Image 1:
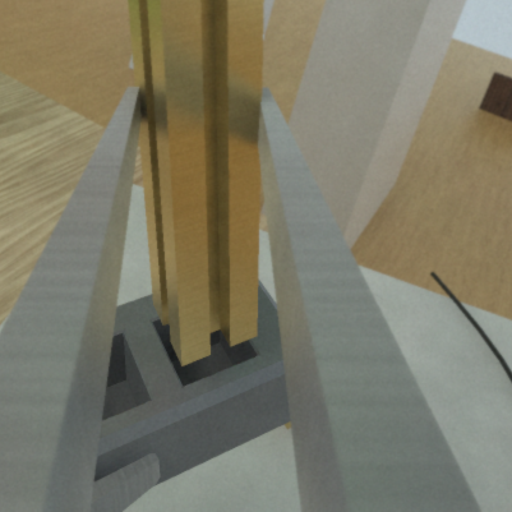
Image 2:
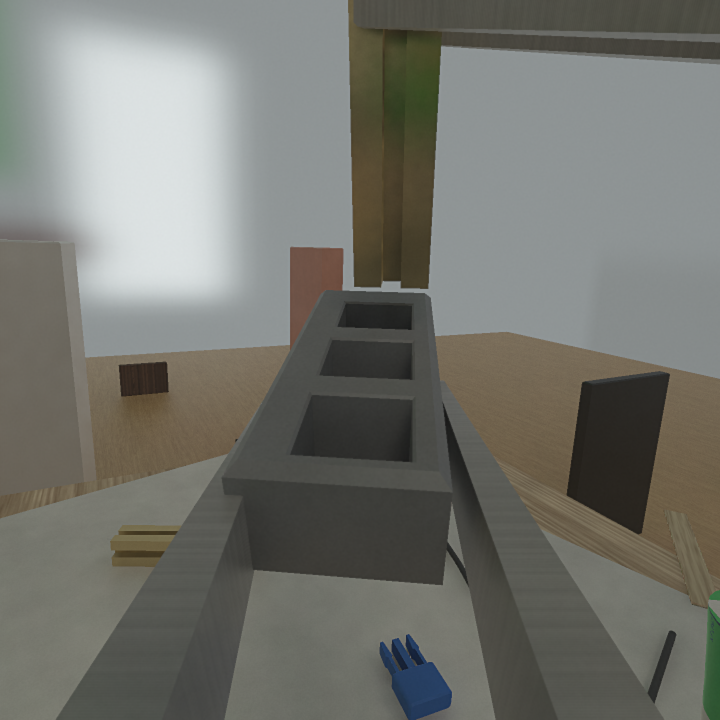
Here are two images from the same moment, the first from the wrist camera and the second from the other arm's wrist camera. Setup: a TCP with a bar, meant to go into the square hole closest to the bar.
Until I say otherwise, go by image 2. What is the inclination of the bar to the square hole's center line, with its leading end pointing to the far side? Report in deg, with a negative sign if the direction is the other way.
2

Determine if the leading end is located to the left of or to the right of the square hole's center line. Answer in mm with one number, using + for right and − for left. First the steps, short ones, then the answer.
Leading end at (393, 276), square hole at (376, 314)
Gap along the axis ≈ 12.6 mm
Pushed straight in, it lands at (391, 317)
Its miss has a component of 15.1 px right
Scale that way ≈ 3.33 px/mm
Offset = 15.1 / 3.33 = 4.5 mm
Answer: 4.5

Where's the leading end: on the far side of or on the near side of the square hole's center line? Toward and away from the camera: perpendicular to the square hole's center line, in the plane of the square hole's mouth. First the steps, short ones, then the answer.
Image 2: leading end at (393, 276), square hole at (376, 314)
Image 1: leading end at (203, 319), square hole at (203, 336)
Let g be the gap along the axis, d the offset away from image 2's camera, and s the offset to the right in image 2
s ≈ 4.5 mm
In image 2 it looks 10.9 mm out along the axis: 0.94 g + 0.35 d - 0.01 s = 10.9
In image 1 it looks -0.1 mm across the axis (right is positive): 0.88 d + 0.47 s = -0.1
Solving: g = 12.6 mm, d = -2.5 mm
Answer: Near side

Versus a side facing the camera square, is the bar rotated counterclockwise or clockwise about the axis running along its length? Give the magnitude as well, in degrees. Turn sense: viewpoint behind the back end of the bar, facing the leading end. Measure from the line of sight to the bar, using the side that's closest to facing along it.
3° clockwise

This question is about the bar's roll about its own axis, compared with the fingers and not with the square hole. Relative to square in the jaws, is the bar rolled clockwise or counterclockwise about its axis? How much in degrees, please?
24° counterclockwise

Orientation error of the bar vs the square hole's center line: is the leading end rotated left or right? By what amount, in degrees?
1° right

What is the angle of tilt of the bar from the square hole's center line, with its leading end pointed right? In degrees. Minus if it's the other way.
1
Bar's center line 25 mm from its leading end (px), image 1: (201, 244)
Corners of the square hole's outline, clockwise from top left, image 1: (152, 320), (221, 295), (257, 353), (183, 385)
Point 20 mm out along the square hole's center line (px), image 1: (204, 282)
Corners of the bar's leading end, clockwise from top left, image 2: (362, 265), (428, 267), (428, 288), (353, 287)
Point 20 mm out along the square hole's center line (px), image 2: (377, 248)
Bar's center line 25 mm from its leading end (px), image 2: (394, 184)
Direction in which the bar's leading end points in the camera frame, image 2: [0.01, 0.89, 0.46]
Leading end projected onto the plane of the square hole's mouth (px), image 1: (203, 353)
